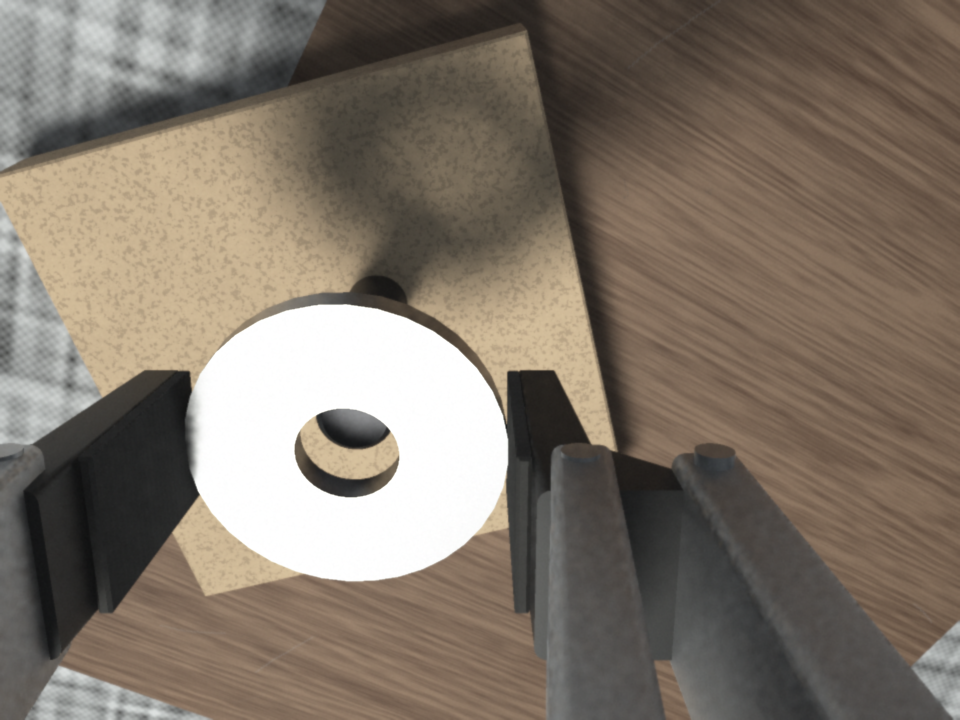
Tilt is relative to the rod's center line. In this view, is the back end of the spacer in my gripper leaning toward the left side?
Yes
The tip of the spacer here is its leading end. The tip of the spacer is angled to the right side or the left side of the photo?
It is angled to the right side.
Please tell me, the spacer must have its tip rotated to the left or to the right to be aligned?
To the left.
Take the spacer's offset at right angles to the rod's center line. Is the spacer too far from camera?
No
